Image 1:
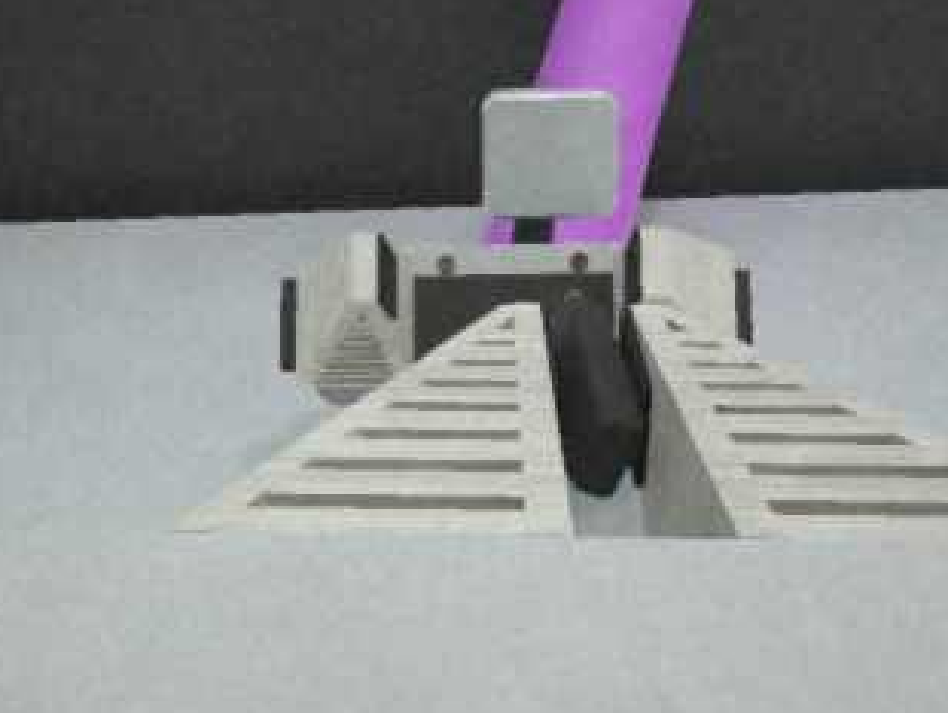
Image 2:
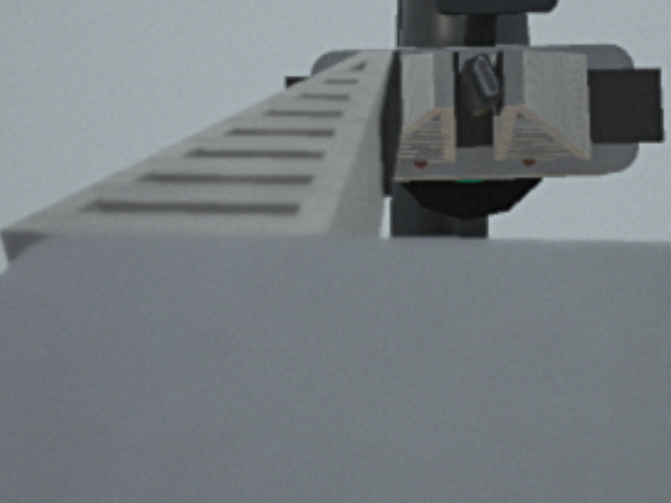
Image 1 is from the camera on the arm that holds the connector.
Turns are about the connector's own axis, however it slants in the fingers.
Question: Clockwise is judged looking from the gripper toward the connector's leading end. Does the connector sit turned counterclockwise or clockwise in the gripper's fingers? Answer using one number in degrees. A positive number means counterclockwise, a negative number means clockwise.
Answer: -23
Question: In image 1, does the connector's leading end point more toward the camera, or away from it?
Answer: away
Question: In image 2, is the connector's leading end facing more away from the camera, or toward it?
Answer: toward
